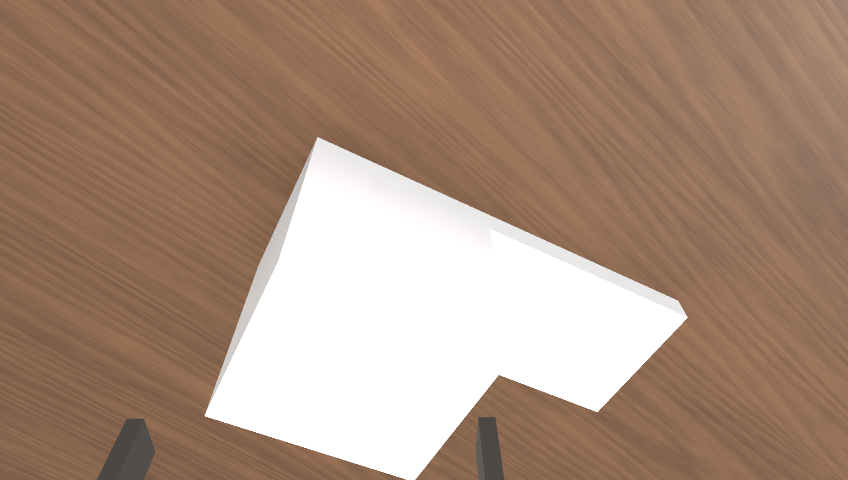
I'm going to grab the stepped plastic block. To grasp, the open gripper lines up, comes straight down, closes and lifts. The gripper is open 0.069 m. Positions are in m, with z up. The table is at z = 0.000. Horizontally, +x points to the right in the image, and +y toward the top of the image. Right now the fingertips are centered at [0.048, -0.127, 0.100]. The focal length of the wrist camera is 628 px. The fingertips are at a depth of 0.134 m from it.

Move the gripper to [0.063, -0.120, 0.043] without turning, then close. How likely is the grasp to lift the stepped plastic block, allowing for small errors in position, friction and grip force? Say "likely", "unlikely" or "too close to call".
unlikely

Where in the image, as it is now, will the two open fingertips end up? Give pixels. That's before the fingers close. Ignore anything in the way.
[271, 254] and [514, 254]

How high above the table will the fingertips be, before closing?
0.043 m

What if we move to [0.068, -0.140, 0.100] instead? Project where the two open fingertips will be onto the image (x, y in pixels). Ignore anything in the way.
[255, 470] and [563, 469]

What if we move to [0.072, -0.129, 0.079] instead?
[284, 366] and [568, 366]

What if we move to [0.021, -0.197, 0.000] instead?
[212, 352] and [382, 352]

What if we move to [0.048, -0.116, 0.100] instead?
[138, 396] and [478, 394]

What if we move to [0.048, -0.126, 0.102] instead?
[147, 437] and [477, 435]
